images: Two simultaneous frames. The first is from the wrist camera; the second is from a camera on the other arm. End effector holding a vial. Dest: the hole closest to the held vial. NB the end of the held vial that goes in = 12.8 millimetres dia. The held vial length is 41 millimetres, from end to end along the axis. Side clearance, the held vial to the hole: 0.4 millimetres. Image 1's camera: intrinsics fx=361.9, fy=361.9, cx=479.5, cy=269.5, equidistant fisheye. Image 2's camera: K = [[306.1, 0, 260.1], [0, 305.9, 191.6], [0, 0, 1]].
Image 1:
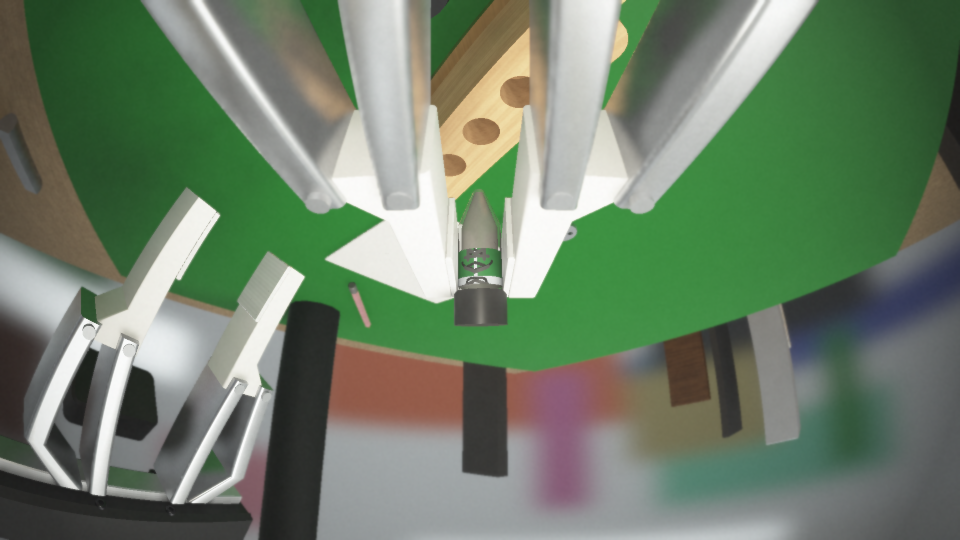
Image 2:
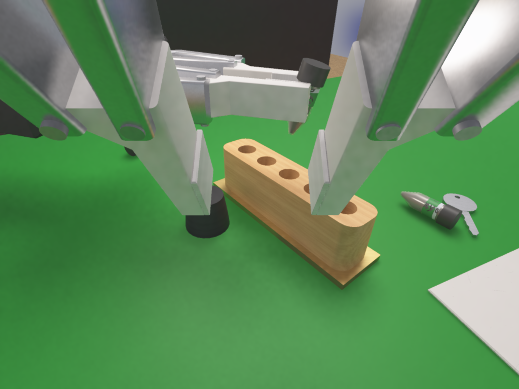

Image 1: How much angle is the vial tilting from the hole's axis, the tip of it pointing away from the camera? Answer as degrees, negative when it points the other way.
-14

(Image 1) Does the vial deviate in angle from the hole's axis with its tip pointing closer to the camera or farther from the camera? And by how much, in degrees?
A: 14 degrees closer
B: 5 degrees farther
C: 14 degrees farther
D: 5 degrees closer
A

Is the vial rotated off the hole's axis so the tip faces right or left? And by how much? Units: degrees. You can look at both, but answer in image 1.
left, 1 degree
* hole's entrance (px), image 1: (481, 132)
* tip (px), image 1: (478, 191)
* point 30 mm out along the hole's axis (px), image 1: (481, 196)
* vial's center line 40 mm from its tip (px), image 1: (480, 320)
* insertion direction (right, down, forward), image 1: [0.00, -0.90, 0.43]
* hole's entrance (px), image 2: (289, 174)
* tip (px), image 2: (291, 133)
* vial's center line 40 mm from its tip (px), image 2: (315, 66)
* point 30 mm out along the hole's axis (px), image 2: (293, 130)
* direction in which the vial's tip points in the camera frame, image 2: [-0.26, 0.77, 0.58]
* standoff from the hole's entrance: 28.4 mm
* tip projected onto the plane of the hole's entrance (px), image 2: (287, 174)
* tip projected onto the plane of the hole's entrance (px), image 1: (478, 130)

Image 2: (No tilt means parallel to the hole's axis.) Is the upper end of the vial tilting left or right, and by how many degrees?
Right, 14 degrees

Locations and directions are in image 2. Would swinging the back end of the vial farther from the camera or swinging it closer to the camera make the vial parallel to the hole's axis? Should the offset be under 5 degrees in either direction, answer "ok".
ok

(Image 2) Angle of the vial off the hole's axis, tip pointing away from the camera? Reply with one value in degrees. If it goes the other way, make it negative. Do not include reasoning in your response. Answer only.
+1
